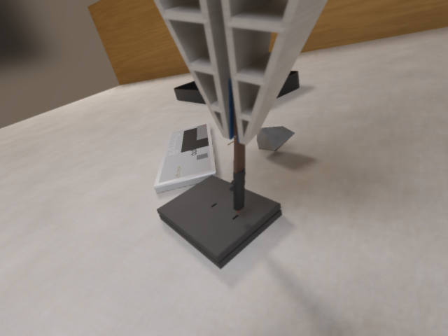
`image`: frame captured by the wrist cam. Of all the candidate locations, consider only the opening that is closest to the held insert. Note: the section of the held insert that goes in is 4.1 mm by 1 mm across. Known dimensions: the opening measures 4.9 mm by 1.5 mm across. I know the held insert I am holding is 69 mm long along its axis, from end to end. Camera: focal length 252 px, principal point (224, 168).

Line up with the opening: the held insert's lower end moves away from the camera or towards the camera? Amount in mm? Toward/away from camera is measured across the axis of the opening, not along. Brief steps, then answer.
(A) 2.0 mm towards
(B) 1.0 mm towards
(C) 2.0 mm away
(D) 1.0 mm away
Tip at (238, 212), opening at (235, 217)
Gap along the axis ≈ 4.6 mm
Pushed straight in, it lands at (240, 218)
Its miss has a component of 2.3 px towards the camera
Scale that way ≈ 1.13 px/mm
Offset = 2.3 / 1.13 = 2.0 mm
Answer: C
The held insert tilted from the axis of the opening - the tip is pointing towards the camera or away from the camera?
away
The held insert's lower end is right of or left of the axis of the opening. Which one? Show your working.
Tip at (238, 212), opening at (235, 217)
Gap along the axis ≈ 4.6 mm
Pushed straight in, it lands at (240, 218)
Its miss has a component of 4.5 px right
Scale that way ≈ 1.75 px/mm
Offset = 4.5 / 1.75 = 2.6 mm
Answer: right
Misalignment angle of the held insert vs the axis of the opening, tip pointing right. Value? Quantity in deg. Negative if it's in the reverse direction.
-9
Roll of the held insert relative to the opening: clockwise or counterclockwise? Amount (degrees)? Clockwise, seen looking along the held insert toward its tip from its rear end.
Unclear from this view: somewhere between 21° clockwise and 30° counterclockwise. A closer look or another angle would help.
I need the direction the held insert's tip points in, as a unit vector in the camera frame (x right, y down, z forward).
[0.03, 0.75, 0.67]
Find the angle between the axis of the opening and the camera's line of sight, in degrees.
51
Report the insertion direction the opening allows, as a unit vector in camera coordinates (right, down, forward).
[0.23, 0.86, 0.46]
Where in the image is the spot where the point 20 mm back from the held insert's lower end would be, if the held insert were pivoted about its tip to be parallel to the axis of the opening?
(231, 182)
